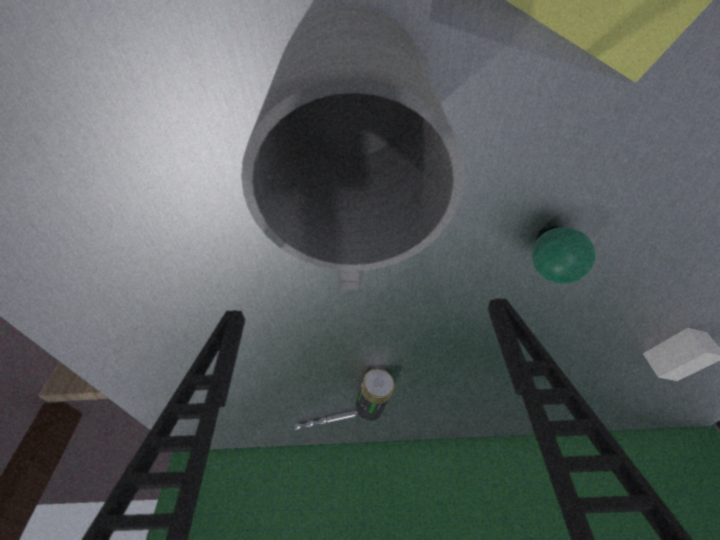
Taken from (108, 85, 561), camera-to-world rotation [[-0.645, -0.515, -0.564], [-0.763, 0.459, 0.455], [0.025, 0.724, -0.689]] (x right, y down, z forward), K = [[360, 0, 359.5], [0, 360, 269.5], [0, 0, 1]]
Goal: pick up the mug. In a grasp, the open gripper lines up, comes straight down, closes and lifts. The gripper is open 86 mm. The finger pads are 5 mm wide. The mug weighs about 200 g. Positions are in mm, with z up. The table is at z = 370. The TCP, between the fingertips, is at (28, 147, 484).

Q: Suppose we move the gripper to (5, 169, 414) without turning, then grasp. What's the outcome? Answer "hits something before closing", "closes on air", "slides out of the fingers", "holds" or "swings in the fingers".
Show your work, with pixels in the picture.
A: Open fingertips: (278, 245) and (435, 238)
Their height above the table: 44 mm
Way in: clear.
The fingers overlap it by 35 mm from their tips.
Width at the pads: 11 mm
Once gripped, the pads press on it head-on.
Weight: about 200 g
Center of mass: (351, 140), 57 mm horizontally from the middle of where it's gripped
The pads can hold that.
Answer: holds
